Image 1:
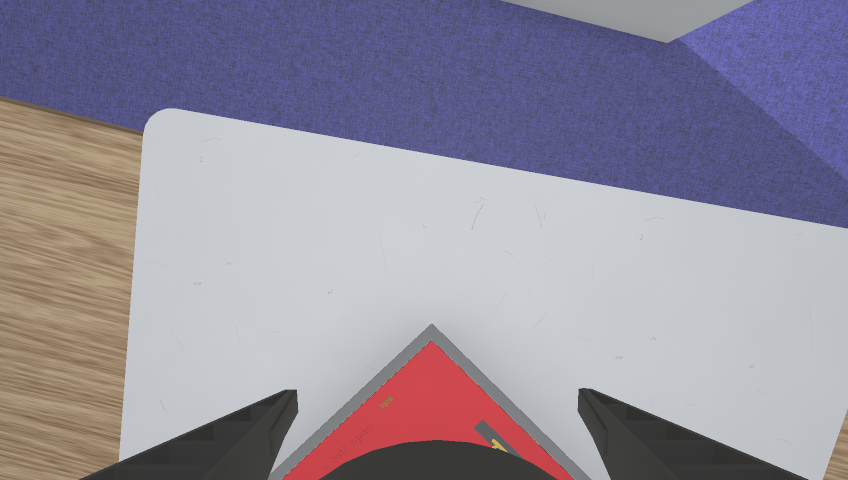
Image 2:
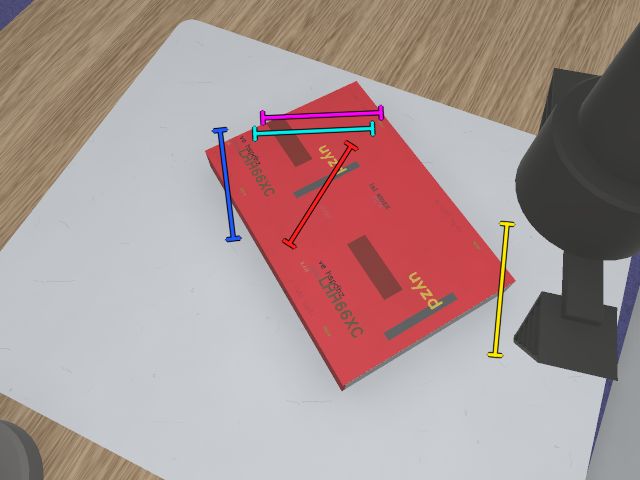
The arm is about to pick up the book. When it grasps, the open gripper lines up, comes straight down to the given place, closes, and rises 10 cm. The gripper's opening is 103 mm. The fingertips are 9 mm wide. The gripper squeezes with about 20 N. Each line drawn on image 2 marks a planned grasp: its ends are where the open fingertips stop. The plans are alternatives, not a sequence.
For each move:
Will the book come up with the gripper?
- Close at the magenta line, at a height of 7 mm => No.
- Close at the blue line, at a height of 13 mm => No.
